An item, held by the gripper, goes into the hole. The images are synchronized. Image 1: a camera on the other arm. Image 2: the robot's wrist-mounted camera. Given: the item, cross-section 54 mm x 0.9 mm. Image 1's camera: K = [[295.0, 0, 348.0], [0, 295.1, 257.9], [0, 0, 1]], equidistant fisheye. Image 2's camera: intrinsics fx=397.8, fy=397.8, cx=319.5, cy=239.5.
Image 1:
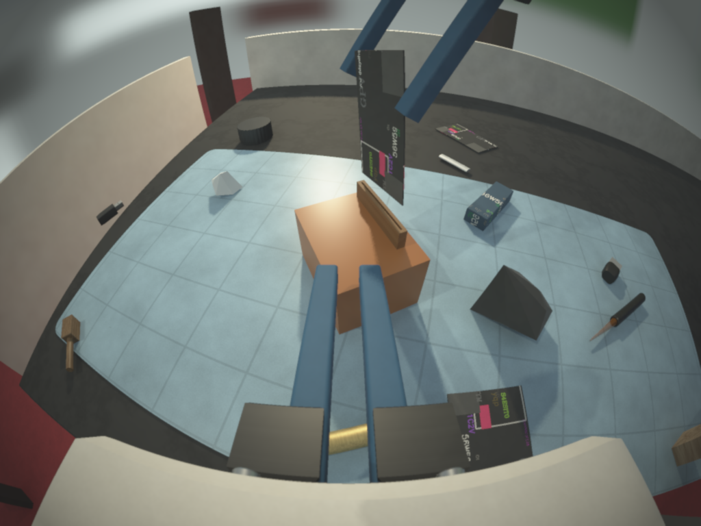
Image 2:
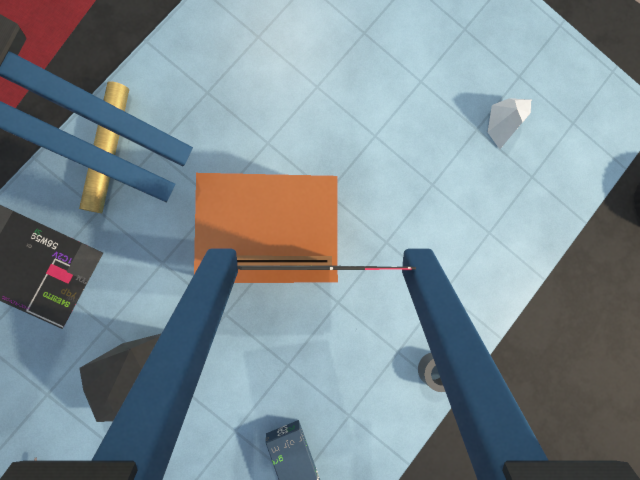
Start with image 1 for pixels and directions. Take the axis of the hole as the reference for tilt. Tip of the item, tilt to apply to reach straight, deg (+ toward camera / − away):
-7.5°
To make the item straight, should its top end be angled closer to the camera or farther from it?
It should be angled closer to the camera.
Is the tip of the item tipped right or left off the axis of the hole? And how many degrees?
Right, 4.0 degrees
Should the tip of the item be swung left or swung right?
It should be swung left.
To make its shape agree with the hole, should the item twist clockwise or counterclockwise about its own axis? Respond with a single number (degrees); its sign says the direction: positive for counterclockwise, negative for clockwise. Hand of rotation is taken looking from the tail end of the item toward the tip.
0.0
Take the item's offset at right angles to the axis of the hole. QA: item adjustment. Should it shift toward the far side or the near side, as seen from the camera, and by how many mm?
Near side, 6.0 mm
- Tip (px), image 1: (380, 187)
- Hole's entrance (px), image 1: (379, 203)
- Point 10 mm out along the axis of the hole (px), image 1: (380, 191)
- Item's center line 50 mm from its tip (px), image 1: (378, 111)
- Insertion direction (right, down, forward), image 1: [0.01, 0.66, 0.75]
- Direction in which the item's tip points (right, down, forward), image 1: [0.07, 0.76, 0.65]
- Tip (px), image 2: (286, 266)
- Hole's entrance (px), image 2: (276, 261)
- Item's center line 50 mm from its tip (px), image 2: (307, 267)
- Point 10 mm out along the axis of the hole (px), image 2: (276, 261)
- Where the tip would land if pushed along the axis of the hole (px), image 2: (286, 266)
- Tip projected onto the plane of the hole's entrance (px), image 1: (379, 198)
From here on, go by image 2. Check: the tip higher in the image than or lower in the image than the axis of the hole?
Lower
